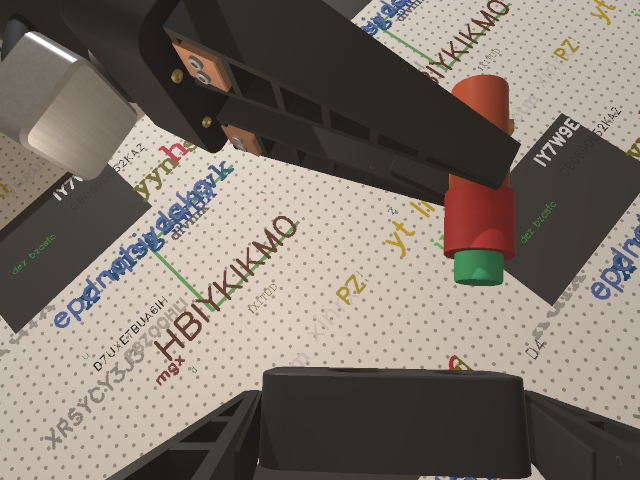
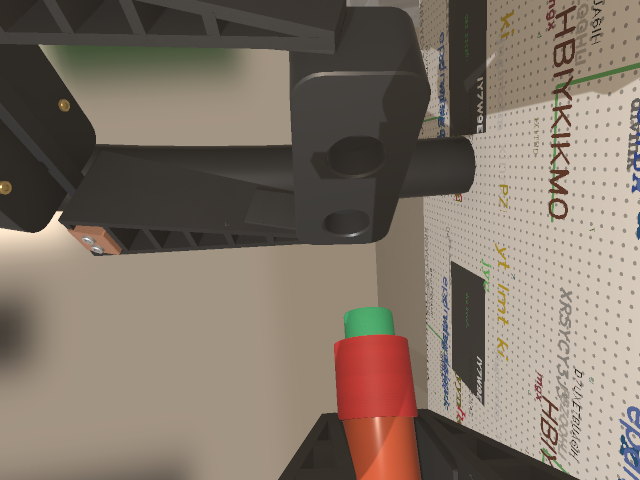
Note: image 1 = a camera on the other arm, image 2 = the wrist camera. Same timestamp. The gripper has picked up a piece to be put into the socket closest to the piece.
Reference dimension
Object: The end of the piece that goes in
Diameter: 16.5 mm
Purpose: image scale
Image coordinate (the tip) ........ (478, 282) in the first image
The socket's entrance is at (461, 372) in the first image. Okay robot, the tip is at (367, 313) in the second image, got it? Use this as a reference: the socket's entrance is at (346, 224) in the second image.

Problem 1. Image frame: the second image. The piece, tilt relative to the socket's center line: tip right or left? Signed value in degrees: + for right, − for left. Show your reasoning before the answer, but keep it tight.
Tip at (367, 313)
30 mm back along its center line: (376, 408)
If it were straight, that would be at (377, 407)
The difference has a component of 1.1 px left
At about 3.28 px/mm, that's 1.1 / 3.28 = 0.3 mm
Its back end leans asin(0.3 / 30) = 1° that way, so its tip points right
=> +1

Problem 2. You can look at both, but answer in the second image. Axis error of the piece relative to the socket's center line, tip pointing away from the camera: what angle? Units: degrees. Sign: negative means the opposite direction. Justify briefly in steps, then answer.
If it were straight, the piece would be seen about 70° from end-on
It's seen about 74° from end-on
Its back end leans 74 - 70 = 4° away from the camera, so its tip points toward the camera
=> -4

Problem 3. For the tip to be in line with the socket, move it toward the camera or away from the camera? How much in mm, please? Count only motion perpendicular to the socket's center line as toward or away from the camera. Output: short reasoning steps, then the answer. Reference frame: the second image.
The second image: tip at (367, 313), socket at (346, 224)
The first image: tip at (478, 282), socket at (461, 372)
Let g be the gap along the axis, d the offset away from the second image's camera, and s the offset to the right in the second image
s ≈ 4.1 mm
In the second image it looks 31.0 mm out along the axis: 0.85 g + 0.53 d - 0.01 s = 31.0
In the first image it looks 7.6 mm across the axis (right is positive): 0.93 d - 0.38 s = 7.6
Solving: g = 30.4 mm, d = 9.8 mm
=> toward, 9.8 mm
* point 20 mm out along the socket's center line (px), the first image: (457, 311)
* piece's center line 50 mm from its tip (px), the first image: (478, 153)
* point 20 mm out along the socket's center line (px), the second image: (351, 274)
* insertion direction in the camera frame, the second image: [-0.05, -0.86, 0.51]
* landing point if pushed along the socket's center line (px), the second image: (359, 237)
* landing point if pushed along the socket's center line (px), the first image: (484, 372)
